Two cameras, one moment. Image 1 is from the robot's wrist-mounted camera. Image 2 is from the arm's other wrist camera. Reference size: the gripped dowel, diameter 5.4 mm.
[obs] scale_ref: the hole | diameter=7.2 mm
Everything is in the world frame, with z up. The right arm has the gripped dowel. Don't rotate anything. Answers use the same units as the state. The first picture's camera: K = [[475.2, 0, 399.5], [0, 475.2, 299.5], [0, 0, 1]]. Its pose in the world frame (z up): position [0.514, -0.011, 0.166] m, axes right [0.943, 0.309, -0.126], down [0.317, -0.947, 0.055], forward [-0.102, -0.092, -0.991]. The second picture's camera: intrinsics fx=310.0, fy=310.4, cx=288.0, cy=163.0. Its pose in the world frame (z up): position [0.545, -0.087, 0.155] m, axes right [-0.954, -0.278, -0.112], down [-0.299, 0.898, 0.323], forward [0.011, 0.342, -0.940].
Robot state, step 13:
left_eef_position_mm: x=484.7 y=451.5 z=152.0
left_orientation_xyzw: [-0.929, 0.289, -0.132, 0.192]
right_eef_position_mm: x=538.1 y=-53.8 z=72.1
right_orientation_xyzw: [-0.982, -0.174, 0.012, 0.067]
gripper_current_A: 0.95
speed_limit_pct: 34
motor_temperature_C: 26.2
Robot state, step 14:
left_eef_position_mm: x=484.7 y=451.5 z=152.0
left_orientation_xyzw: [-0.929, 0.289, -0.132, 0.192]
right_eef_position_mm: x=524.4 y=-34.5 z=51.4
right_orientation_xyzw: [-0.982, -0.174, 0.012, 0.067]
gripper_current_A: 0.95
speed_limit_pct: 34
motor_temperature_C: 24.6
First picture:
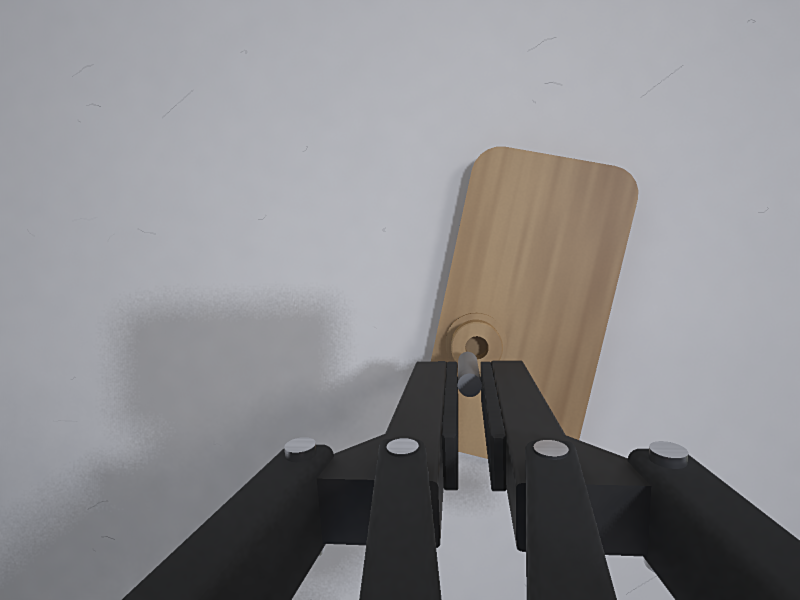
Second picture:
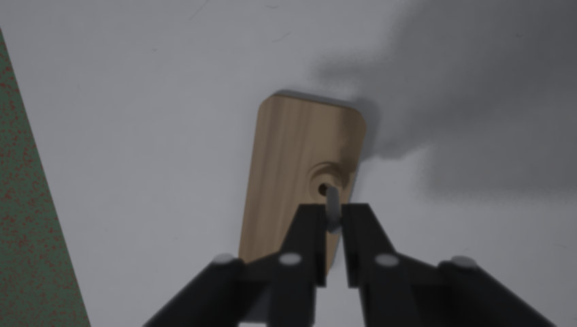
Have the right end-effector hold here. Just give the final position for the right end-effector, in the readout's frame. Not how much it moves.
x=524.4 y=-34.5 z=51.4
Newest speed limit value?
34%
